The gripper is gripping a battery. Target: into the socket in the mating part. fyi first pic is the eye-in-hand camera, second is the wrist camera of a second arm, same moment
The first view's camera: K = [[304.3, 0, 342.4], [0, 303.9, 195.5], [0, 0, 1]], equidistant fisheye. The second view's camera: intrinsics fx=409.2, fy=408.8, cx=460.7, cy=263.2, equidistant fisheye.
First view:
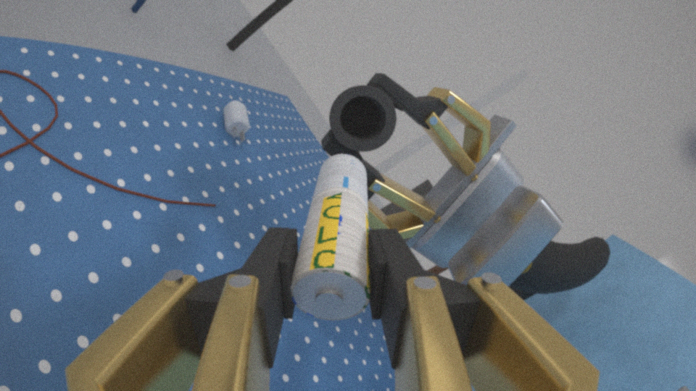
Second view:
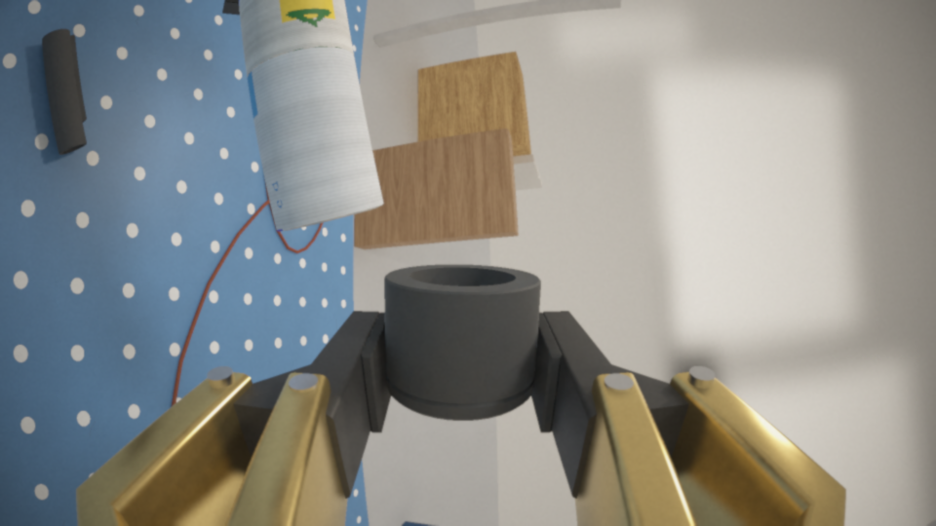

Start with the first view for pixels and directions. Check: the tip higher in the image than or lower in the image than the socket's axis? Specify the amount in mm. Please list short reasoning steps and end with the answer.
Tip at [343, 175], socket at [363, 118]
Gap along the axis ≈ 11.8 mm
Pushed straight in, it lands at [342, 169]
Its miss has a component of 50.8 px toward the bottom of the picture
Scale that way ≈ 2.07 px/mm
Offset = 50.8 / 2.07 = 24.5 mm
=> lower, 24.5 mm

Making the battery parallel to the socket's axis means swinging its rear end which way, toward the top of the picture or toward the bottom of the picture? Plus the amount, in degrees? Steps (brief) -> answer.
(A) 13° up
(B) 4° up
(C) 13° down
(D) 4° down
Tip at [343, 175]
50 mm back along its center line: [334, 248]
If it were straight, that would be at [346, 217]
The difference has a component of 33.1 px toward the bottom of the picture
At about 3.03 px/mm, that's 33.1 / 3.03 = 10.9 mm
Its rear end leans asin(10.9 / 50) = 13° that way, so its tip points toward the top of the picture
=> A

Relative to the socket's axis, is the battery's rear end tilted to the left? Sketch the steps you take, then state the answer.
Tip at [343, 175]
50 mm back along its center line: [334, 248]
If it were straight, that would be at [346, 217]
The difference has a component of 12.0 px to the left
At about 3.35 px/mm, that's 12.0 / 3.35 = 3.6 mm
Its rear end leans asin(3.6 / 50) = 4° that way, so its tip points to the right
=> yes
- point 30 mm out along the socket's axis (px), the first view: [370, 123]
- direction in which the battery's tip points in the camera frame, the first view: [0.05, -0.51, 0.86]
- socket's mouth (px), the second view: [462, 275]
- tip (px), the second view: [330, 218]
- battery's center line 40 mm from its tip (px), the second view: [293, 22]
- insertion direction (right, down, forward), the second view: [-0.02, 0.99, 0.15]
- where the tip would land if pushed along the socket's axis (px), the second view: [331, 279]

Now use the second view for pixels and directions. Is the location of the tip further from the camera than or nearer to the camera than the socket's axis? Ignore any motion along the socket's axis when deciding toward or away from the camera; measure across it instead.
nearer
